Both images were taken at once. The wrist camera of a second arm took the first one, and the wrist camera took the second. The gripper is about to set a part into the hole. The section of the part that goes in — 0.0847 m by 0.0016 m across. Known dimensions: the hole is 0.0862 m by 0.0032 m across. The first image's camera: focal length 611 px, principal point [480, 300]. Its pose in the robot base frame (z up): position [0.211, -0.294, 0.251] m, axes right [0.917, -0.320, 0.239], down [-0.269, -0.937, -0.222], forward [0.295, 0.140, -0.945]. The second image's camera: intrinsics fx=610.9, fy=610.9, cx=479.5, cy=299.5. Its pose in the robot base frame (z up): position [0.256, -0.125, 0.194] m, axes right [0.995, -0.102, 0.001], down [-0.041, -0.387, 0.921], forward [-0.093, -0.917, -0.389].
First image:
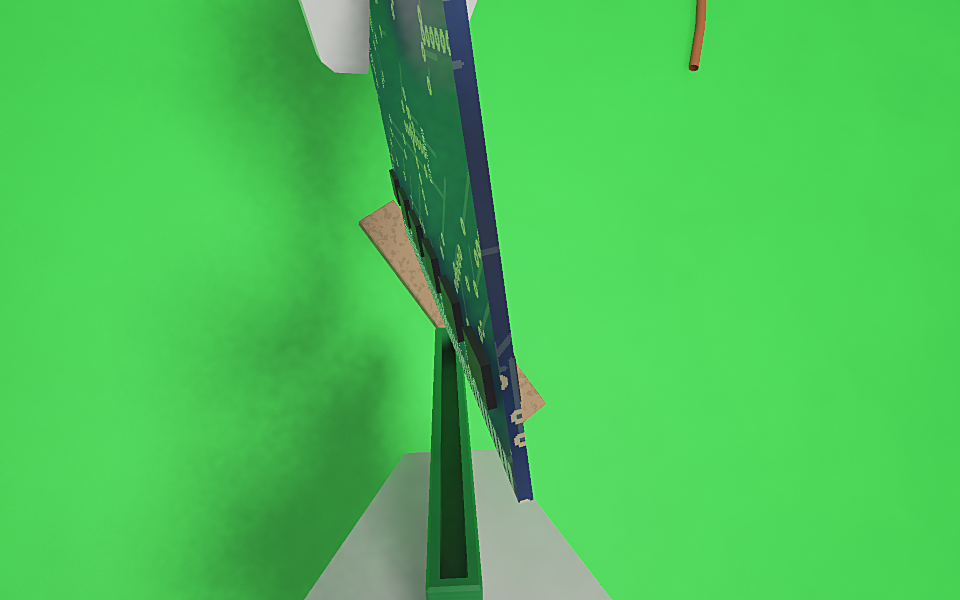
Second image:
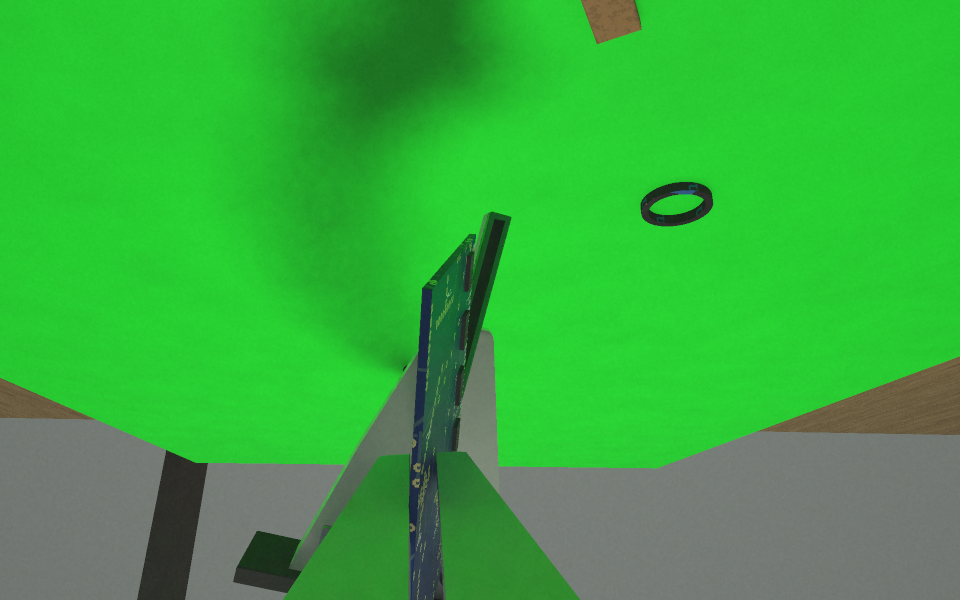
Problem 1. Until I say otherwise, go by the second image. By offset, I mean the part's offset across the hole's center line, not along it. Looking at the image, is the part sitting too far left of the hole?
Yes
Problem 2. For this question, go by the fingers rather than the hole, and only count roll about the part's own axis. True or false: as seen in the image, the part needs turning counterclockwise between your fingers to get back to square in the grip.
True
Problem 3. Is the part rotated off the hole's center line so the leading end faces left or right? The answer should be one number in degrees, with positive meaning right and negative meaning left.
11
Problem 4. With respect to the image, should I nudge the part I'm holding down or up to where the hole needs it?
up
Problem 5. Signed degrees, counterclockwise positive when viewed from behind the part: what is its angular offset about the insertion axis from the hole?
+10
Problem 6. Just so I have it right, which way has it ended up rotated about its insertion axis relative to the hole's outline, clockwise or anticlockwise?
Anticlockwise
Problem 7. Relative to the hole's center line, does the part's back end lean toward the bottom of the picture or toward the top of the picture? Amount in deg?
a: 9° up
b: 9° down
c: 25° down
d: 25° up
b
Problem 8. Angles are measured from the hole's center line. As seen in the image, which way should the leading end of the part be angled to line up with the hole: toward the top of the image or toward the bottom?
bottom
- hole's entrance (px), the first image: [449, 406]
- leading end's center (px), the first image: [446, 318]
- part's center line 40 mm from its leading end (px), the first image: [397, 61]
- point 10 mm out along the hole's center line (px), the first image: [448, 354]
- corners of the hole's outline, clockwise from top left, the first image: [441, 329], [454, 329], [467, 574], [439, 575]
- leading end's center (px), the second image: [459, 392]
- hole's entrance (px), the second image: [461, 362]
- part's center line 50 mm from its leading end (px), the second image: [420, 500]
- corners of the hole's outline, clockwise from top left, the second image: [494, 219], [504, 222], [429, 500], [419, 498]
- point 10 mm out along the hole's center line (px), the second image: [463, 370]
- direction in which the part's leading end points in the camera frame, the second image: [0.11, -0.25, 0.96]
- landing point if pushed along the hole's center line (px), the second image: [456, 377]
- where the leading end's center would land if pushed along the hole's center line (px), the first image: [449, 418]
